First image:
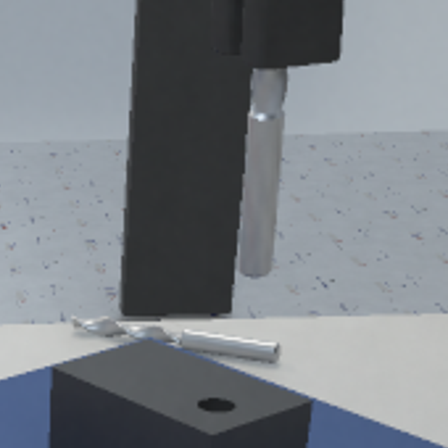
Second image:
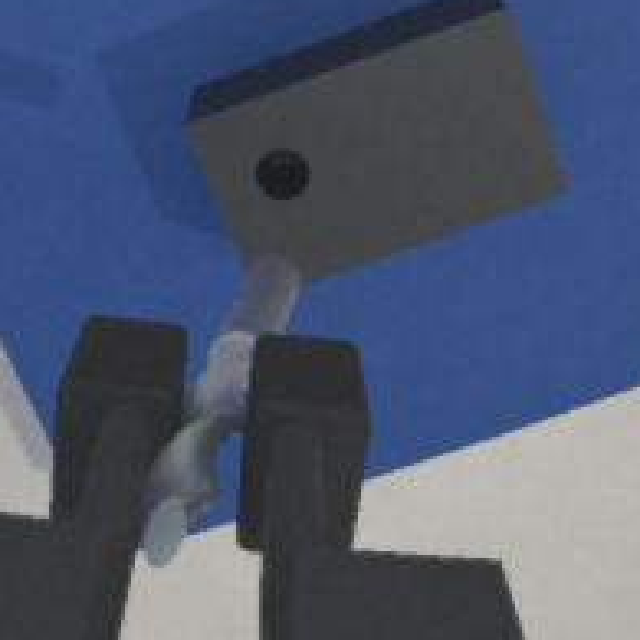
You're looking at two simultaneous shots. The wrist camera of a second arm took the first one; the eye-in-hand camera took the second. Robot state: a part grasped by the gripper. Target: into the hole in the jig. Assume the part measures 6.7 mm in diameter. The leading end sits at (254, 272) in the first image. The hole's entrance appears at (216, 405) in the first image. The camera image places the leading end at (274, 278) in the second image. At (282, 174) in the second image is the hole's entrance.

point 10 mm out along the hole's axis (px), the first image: (220, 359)
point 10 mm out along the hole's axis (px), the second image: (282, 195)
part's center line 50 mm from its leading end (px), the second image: (209, 429)
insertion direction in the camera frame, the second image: [0.05, -0.29, 0.95]
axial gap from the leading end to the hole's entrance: 28 mm
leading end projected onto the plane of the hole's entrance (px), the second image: (275, 208)
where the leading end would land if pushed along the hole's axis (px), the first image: (241, 404)
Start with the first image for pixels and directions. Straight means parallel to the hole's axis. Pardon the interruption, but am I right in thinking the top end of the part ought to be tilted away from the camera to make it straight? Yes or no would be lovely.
Yes
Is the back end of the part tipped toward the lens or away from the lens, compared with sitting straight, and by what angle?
Toward the lens, 8°
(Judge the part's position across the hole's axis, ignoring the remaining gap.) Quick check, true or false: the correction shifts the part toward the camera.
True
